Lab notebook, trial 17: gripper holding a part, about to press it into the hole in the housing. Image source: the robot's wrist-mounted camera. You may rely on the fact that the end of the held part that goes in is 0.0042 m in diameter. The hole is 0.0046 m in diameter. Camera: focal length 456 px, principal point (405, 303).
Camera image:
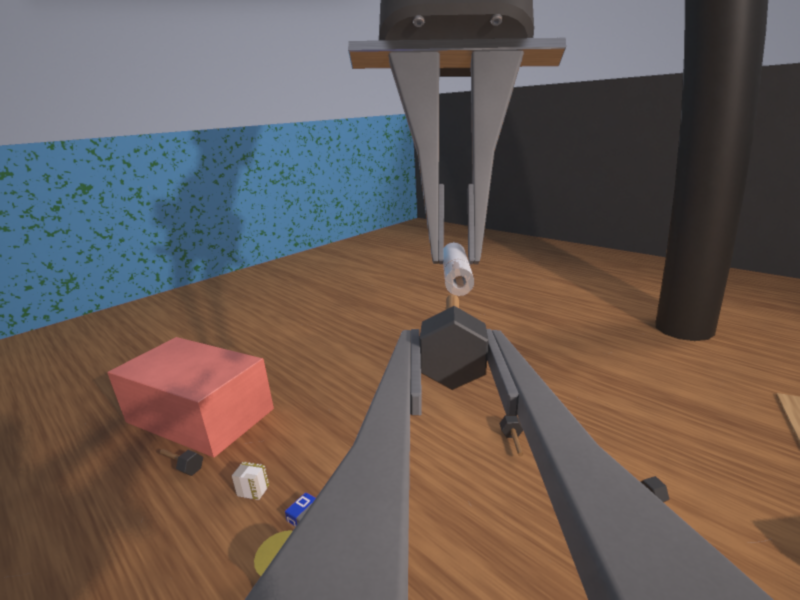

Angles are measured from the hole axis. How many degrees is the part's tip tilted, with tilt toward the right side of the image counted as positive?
3°
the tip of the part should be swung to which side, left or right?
left
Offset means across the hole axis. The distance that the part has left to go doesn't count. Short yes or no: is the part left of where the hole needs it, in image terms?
Yes
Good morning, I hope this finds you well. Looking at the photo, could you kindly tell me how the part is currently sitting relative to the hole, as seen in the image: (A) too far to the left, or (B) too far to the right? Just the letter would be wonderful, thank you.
A
